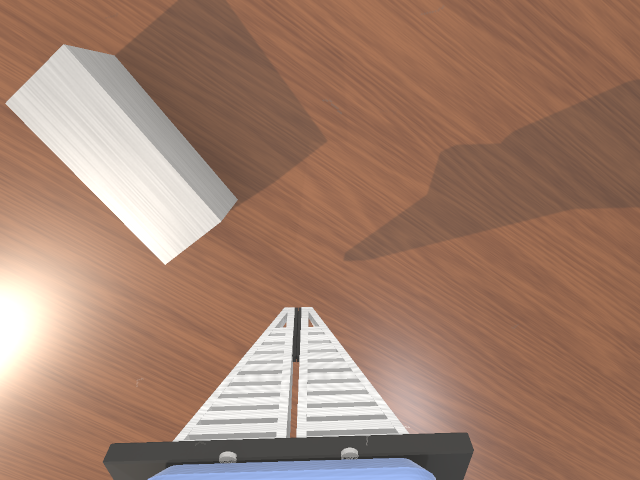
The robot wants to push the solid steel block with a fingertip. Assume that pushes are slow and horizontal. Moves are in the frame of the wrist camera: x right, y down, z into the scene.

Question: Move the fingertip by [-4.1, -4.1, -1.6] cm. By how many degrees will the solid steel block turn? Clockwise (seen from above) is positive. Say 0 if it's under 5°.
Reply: 0

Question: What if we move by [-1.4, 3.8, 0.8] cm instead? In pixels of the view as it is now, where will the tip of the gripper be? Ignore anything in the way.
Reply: [270, 387]

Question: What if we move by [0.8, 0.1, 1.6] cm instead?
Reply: [317, 306]

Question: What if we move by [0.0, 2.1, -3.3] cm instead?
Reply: [293, 384]

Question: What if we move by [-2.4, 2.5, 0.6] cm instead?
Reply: [247, 361]

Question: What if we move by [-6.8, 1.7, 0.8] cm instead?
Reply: [155, 342]
